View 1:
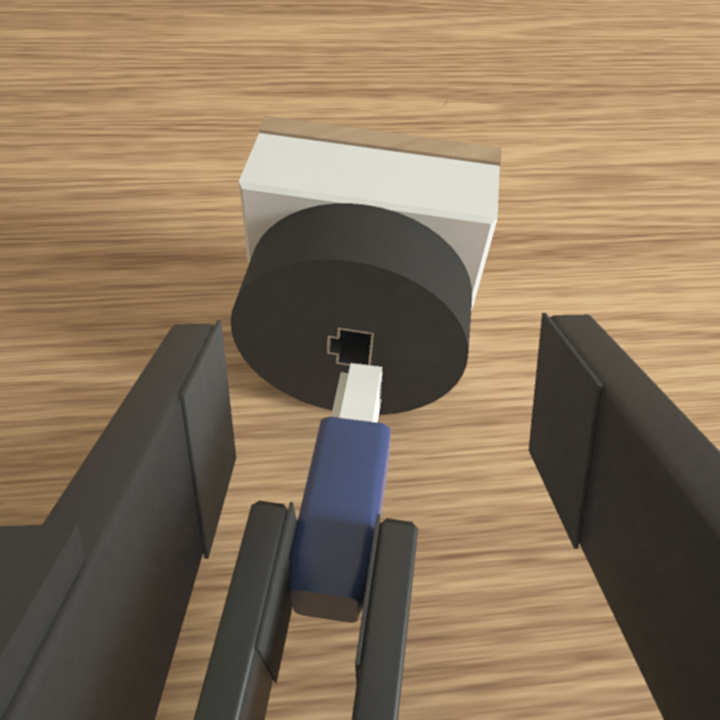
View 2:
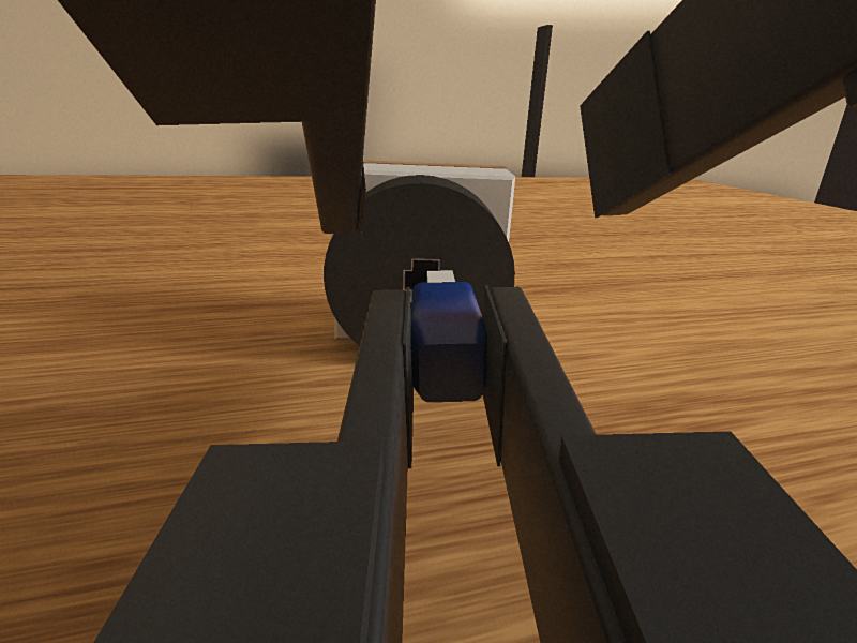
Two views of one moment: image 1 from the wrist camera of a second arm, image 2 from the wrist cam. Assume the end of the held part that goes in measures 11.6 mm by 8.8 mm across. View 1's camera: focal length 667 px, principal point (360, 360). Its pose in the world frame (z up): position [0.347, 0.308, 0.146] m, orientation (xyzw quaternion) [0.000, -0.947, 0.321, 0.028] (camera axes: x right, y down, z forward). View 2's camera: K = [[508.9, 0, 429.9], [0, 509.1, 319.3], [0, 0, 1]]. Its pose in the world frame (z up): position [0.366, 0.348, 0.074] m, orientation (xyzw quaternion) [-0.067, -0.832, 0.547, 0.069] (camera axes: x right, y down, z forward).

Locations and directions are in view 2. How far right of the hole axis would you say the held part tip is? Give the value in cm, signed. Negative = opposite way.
+0.4
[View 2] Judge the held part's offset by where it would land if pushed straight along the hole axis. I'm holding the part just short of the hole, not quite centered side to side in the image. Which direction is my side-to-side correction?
Leftward.
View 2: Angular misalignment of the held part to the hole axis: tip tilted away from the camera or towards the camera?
away
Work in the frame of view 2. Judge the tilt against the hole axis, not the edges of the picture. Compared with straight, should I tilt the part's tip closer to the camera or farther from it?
Closer to the camera.
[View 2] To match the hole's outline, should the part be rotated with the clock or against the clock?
with
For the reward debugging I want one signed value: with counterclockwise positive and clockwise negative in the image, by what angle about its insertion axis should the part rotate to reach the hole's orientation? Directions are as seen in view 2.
-3.5°
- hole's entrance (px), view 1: (354, 348)
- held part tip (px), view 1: (366, 381)
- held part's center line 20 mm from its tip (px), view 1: (351, 459)
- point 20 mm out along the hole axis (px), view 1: (339, 422)
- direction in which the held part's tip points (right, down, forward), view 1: [0.15, -0.74, 0.65]
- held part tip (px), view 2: (440, 291)
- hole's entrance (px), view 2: (425, 281)
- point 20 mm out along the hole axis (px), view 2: (425, 307)
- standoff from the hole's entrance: 0.9 cm
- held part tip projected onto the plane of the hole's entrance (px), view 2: (439, 281)
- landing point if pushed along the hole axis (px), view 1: (371, 350)
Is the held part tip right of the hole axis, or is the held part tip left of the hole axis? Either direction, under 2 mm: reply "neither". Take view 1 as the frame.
right
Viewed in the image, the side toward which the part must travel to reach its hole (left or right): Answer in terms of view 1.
Left
